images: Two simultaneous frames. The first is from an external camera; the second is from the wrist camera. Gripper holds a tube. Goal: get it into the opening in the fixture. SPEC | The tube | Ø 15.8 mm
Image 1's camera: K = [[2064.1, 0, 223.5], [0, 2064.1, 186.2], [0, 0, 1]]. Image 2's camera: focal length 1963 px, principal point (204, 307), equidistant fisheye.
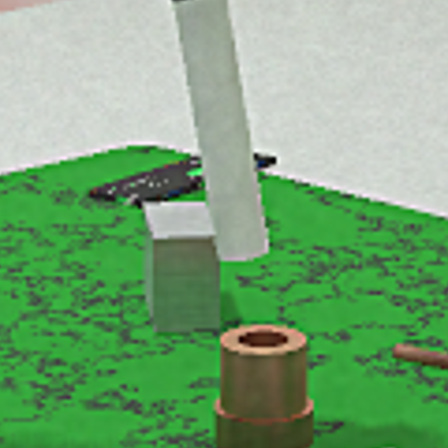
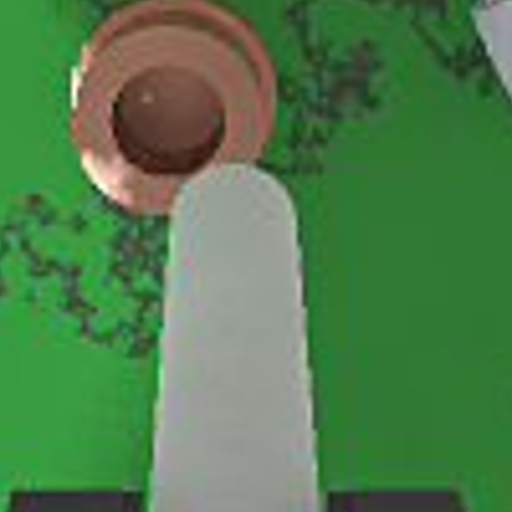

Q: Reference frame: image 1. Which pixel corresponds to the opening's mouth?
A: (263, 339)
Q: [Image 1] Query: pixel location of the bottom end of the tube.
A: (243, 252)
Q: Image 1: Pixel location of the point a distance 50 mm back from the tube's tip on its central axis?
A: (216, 94)
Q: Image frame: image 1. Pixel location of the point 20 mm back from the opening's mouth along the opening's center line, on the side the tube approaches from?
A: (262, 278)
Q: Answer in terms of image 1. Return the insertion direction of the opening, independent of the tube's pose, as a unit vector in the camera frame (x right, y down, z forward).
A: [0.01, 0.97, 0.26]
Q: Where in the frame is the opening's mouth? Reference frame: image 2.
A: (168, 121)
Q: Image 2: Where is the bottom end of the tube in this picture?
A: (233, 222)
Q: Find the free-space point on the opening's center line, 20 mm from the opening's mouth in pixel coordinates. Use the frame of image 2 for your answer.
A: (162, 146)
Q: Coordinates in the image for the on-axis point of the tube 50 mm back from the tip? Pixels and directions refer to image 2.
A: (234, 399)
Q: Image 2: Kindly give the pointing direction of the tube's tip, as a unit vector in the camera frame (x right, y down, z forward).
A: [0.01, -0.40, 0.91]
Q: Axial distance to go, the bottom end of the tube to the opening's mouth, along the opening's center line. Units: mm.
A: 31.5 mm
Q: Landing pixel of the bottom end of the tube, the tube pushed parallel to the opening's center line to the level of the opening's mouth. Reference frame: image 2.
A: (233, 175)
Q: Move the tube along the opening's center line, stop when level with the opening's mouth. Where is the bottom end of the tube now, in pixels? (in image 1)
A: (244, 350)
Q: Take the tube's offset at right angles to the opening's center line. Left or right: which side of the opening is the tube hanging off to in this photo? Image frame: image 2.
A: right
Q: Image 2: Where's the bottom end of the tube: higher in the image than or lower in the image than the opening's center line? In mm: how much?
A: lower, 7.7 mm
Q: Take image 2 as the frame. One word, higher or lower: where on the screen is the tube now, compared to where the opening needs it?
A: lower
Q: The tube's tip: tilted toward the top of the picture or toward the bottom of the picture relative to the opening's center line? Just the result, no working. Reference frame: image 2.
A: up
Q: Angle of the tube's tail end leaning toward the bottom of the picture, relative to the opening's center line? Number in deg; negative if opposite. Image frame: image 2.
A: 9
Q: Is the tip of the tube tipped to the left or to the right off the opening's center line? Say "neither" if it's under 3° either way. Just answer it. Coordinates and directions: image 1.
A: right
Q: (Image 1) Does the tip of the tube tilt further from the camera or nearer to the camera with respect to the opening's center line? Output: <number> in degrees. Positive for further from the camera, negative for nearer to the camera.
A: 2
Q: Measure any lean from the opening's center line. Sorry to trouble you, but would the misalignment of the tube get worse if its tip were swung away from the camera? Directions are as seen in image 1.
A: Yes
